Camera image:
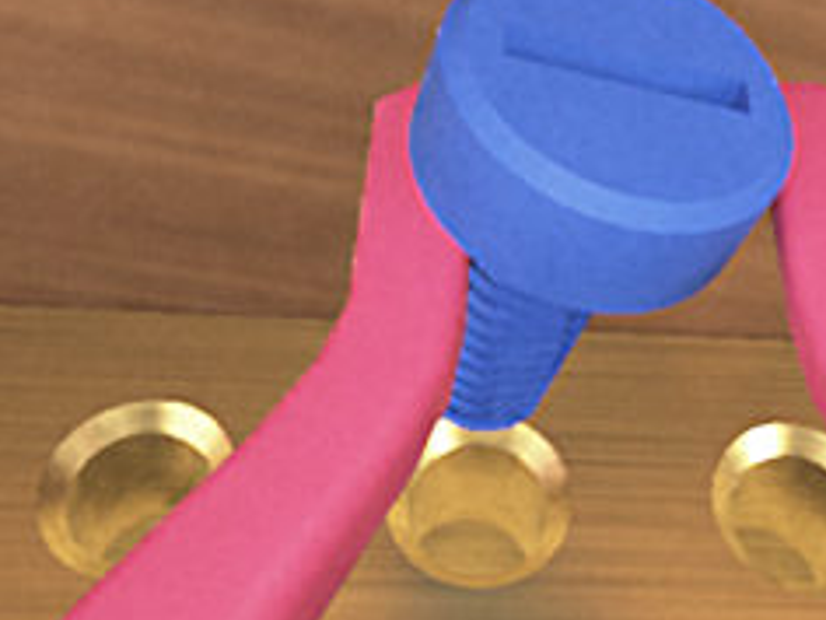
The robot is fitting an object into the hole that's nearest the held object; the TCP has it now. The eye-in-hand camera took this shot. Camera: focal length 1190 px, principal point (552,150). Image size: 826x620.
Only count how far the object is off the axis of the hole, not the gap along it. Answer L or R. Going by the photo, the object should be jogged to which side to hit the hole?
R

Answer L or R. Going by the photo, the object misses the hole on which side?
L

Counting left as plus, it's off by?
1.8 mm

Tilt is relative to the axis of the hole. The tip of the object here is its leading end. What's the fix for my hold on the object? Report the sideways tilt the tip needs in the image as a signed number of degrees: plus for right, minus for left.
11.9°

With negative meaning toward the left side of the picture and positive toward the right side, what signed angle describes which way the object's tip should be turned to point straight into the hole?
+11.9°

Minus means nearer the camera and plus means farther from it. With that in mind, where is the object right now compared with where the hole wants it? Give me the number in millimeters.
+2.0 mm
